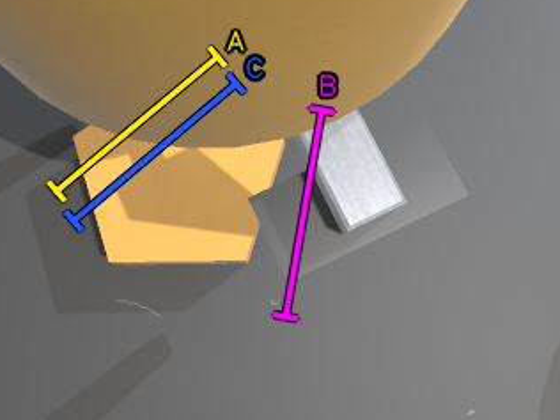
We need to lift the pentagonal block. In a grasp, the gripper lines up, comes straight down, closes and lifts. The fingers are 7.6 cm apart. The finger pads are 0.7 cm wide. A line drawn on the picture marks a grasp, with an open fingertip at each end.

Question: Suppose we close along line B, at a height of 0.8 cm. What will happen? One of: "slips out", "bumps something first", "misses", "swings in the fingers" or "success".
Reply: misses
